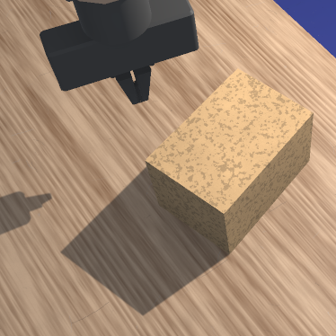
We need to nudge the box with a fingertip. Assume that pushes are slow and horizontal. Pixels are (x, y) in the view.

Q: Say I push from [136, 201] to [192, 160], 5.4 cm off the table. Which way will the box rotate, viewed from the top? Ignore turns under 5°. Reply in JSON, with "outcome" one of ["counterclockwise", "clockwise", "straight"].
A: {"outcome": "clockwise"}
